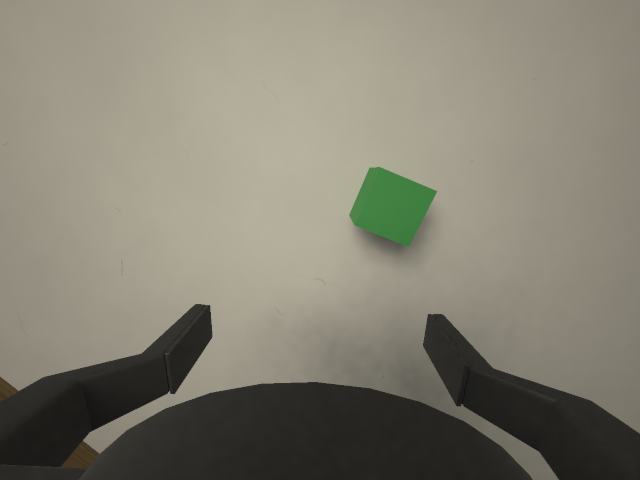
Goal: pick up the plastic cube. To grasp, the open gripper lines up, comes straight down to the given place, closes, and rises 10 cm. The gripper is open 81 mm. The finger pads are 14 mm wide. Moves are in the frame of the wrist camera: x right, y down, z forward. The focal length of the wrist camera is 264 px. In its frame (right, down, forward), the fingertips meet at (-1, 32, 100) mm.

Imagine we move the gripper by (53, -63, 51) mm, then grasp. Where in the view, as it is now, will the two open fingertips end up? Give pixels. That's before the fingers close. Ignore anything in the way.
(341, 183) and (483, 189)

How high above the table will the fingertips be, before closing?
13 mm

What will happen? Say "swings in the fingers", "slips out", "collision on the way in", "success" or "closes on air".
success

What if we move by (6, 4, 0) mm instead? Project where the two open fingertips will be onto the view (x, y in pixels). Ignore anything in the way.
(227, 331) and (441, 340)

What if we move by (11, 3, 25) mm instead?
(255, 310) and (425, 317)
